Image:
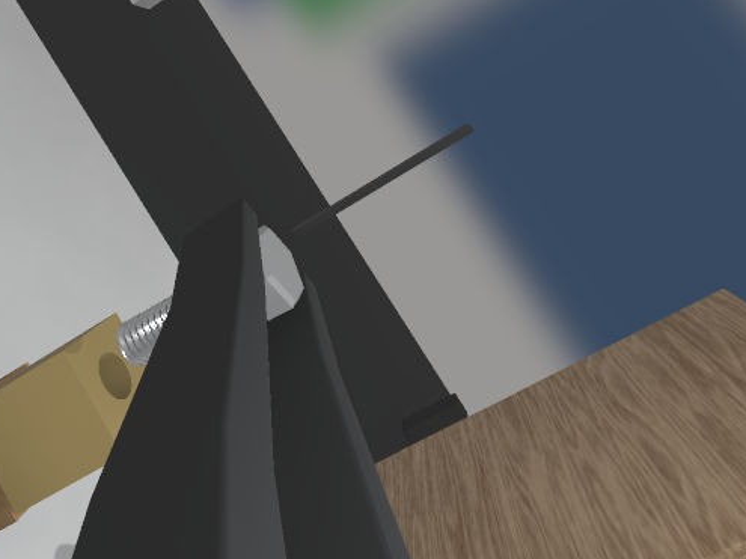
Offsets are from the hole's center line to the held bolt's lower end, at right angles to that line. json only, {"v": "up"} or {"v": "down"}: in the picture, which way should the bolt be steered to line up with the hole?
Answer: {"v": "down"}
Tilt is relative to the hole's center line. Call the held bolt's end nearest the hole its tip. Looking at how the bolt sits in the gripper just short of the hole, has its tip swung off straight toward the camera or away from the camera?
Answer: Its tip has swung 3° away from the camera.
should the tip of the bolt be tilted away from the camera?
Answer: no
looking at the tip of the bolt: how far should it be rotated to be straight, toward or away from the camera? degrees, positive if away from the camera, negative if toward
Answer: -3°
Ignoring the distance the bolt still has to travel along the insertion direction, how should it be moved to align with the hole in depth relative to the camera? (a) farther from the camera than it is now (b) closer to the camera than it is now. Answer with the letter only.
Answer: a
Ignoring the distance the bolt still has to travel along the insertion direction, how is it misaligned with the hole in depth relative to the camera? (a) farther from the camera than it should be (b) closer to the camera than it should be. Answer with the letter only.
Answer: b
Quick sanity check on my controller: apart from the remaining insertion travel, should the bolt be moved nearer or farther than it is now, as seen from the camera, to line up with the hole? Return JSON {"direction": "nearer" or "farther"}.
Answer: {"direction": "farther"}
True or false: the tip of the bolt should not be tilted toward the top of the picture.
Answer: True
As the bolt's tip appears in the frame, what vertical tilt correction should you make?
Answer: Tip tilted down
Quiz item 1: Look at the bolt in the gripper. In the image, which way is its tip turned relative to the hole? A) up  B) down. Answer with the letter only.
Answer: A
